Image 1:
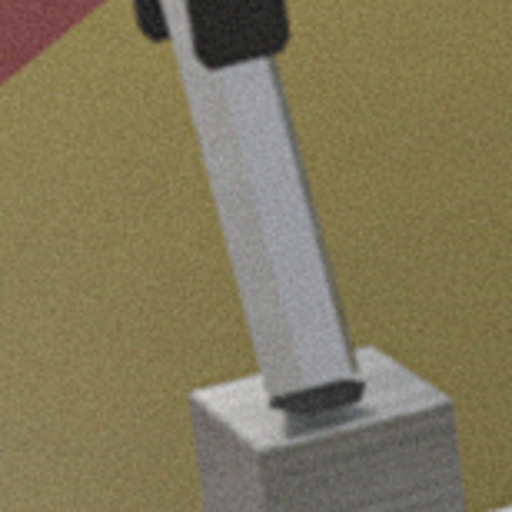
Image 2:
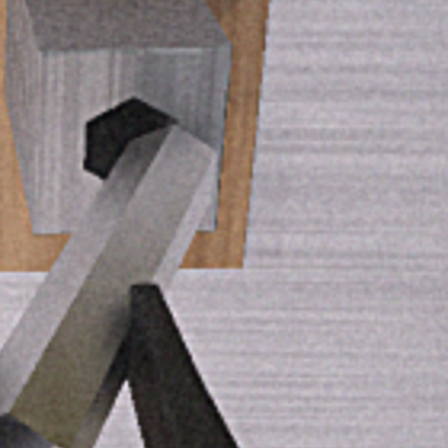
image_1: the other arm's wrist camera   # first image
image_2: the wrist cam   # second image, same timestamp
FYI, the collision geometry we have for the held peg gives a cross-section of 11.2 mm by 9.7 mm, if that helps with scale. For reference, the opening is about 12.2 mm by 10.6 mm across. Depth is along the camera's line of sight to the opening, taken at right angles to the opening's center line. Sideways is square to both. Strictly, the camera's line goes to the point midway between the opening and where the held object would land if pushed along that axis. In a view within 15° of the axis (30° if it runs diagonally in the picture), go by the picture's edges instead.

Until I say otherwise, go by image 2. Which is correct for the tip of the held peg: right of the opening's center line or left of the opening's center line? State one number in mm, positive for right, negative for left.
3.3

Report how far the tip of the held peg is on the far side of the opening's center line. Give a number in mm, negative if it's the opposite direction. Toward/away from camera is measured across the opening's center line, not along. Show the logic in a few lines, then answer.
Image 2: tip at [171, 168], opening at [130, 145]
Image 1: tip at [314, 385], opening at [317, 394]
Let g be the gap along the axis, d the offset away from image 2's camera, and s the offset to the right in image 2
s ≈ 3.3 mm
In image 2 it looks 4.2 mm out along the axis: 0.42 g + 0.91 d - 0.02 s = 4.2
In image 1 it looks 1.0 mm out along the axis: 0.94 g - 0.24 d - 0.26 s = 1.0
Solving: g = 2.8 mm, d = 3.4 mm
Answer: 3.4

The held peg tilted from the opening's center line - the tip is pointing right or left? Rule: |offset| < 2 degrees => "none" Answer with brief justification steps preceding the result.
Tip at [171, 168]
50 mm back along its center line: [50, 391]
If it were straight, that would be at [272, 407]
The difference has a component of 200.4 px left
At about 11.62 px/mm, that's 200.4 / 11.62 = 17.2 mm
Its back end leans asin(17.2 / 50) = 20° that way, so its tip points right
Answer: right
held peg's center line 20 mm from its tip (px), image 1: [267, 211]
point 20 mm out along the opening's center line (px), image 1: [296, 226]
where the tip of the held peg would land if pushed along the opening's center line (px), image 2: [167, 158]
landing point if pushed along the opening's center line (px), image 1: [317, 409]

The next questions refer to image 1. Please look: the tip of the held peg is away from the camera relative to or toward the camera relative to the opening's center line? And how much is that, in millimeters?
4.7 mm toward

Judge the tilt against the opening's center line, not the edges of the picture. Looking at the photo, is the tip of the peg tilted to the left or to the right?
To the right.

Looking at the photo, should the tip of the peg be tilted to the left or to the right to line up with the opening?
To the left.
